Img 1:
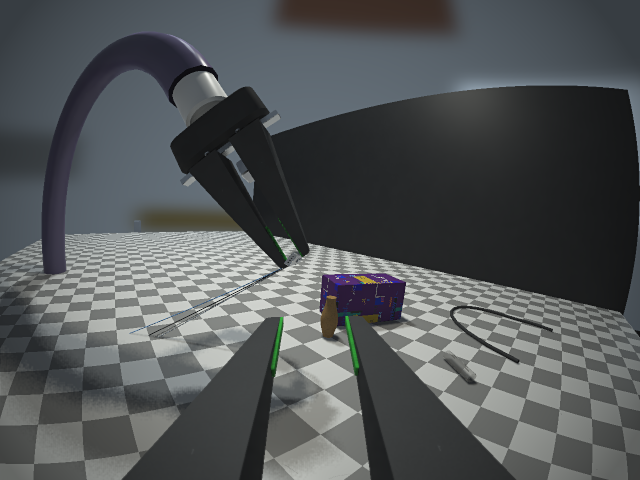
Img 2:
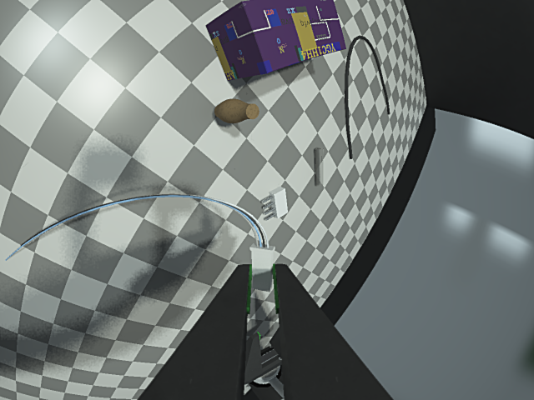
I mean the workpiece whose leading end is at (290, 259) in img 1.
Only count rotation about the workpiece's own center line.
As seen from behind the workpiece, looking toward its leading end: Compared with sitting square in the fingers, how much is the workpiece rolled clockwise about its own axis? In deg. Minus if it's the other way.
18
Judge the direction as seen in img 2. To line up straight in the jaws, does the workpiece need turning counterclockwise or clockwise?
Counterclockwise
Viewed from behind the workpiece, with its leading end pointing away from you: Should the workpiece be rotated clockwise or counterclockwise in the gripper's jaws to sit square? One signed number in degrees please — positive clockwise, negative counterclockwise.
-18
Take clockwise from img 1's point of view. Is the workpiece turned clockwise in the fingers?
No
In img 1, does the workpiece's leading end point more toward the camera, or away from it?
Toward
